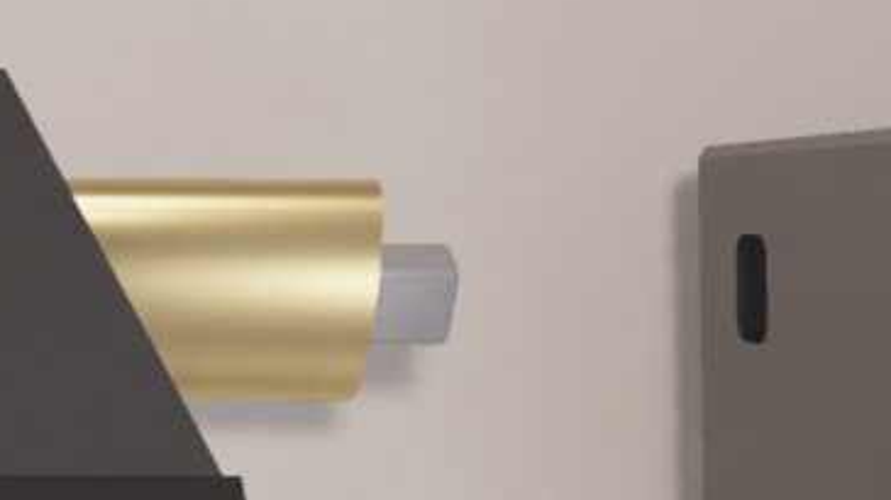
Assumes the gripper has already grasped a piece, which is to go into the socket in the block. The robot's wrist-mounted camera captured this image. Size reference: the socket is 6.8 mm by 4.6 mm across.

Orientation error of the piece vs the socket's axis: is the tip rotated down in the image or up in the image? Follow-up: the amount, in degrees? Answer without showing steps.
1 degree down
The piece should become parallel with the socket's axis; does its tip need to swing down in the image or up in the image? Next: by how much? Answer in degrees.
1 degree up
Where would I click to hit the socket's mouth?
[751, 288]
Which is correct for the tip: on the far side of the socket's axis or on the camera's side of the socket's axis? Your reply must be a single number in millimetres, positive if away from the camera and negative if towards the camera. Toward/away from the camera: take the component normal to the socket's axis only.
2.4
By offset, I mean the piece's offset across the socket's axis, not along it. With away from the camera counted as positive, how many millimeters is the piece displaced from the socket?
2.4 mm
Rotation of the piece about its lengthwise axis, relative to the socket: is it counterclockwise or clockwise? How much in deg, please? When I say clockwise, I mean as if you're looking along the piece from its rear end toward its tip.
33 degrees clockwise
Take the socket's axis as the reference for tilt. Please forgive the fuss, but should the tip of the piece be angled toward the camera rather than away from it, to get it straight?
Yes
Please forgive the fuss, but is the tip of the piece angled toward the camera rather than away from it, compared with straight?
No
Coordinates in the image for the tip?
[446, 294]
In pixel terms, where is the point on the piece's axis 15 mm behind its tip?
[214, 293]
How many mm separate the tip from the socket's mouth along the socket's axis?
18.4 mm
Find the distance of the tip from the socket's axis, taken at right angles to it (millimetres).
2.4
